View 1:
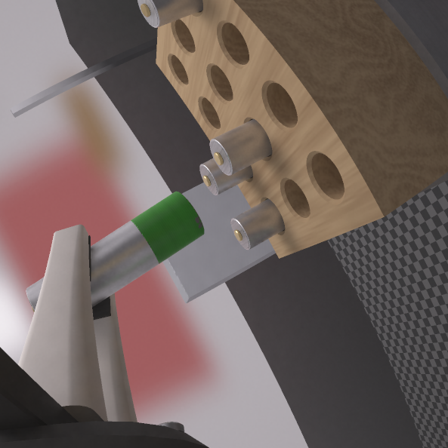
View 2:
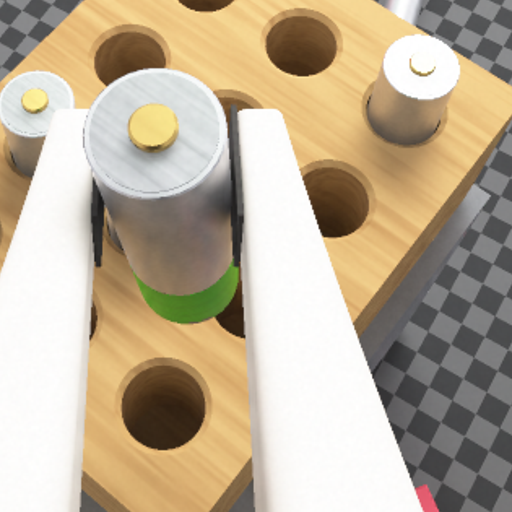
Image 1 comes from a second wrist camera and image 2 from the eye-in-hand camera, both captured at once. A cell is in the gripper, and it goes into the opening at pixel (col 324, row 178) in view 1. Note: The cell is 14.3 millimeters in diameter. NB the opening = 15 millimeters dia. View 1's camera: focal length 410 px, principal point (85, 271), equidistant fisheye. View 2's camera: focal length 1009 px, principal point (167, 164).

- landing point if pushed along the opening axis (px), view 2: (188, 354)
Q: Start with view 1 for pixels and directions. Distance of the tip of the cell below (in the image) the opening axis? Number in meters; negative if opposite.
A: -0.0096
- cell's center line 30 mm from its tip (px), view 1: (100, 271)
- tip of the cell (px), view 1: (190, 212)
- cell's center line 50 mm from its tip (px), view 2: (153, 130)
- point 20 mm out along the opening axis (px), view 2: (160, 377)
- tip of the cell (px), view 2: (188, 275)
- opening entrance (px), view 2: (163, 405)
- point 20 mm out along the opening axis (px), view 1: (273, 206)
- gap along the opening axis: 0.0418 m
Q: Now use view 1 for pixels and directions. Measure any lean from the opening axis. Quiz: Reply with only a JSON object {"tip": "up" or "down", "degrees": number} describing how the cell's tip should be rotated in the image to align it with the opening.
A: {"tip": "down", "degrees": 5.1}
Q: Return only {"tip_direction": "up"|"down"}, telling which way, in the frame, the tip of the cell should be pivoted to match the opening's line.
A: {"tip_direction": "down"}
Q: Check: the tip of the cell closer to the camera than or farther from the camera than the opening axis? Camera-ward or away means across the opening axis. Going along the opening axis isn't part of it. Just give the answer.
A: farther
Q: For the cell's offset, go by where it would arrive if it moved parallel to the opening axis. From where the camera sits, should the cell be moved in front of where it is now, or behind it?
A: in front
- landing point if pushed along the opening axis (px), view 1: (304, 152)
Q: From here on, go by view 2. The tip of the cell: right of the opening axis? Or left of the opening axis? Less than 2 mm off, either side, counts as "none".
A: right
